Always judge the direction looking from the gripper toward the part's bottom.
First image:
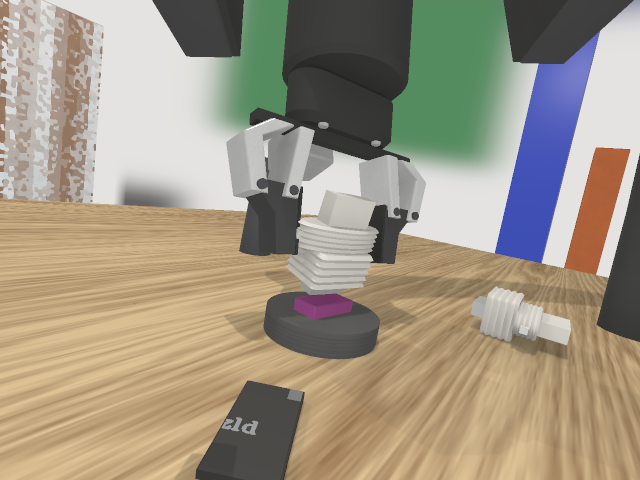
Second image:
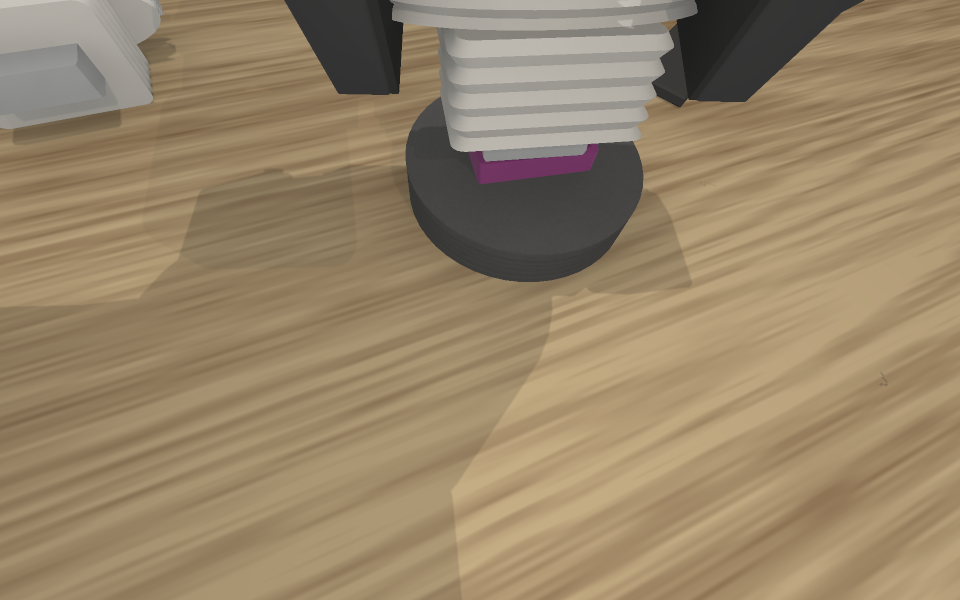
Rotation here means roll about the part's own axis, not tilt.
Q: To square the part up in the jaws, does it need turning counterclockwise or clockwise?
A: clockwise
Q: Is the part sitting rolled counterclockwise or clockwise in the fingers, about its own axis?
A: counterclockwise
